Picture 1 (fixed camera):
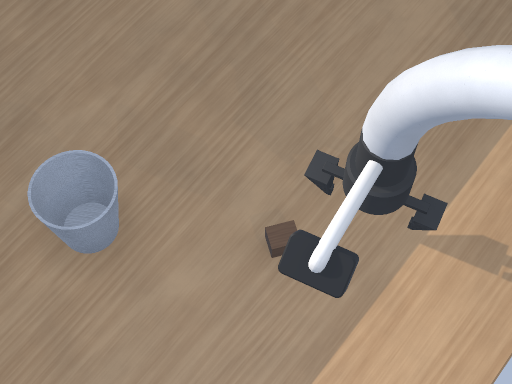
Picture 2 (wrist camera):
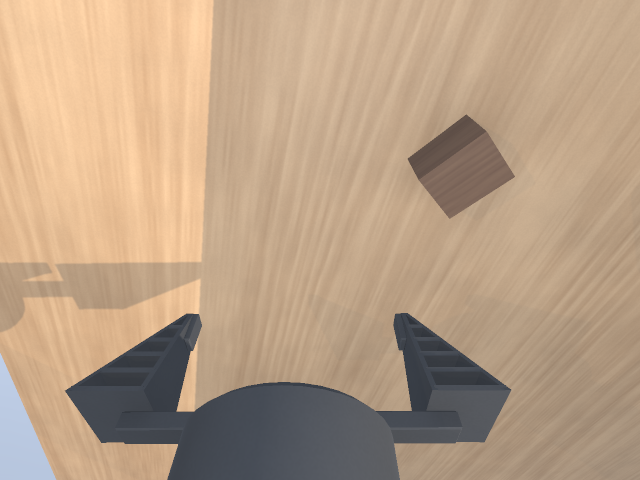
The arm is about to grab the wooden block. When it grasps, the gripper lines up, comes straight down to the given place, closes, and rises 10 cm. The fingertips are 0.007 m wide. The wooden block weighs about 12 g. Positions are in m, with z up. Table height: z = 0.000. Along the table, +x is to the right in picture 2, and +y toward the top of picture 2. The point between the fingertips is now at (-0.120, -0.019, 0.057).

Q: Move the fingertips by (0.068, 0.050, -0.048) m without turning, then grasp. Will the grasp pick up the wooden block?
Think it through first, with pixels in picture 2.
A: Open fingertips: (357, 165) and (537, 164)
Their height above the table: 0.009 m
Way in: clear.
The fingers overlap it by 0.015 m from their tips.
Width at the pads: 0.040 m
Once gripped, the pads press on it head-on.
Weight: about 12 g
Center of mass: (457, 167), 0.000 m horizontally from the middle of where it's gripped
The pads can hold that.
Answer: Yes

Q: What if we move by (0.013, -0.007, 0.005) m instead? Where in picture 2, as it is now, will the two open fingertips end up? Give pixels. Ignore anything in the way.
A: (231, 340) and (424, 339)
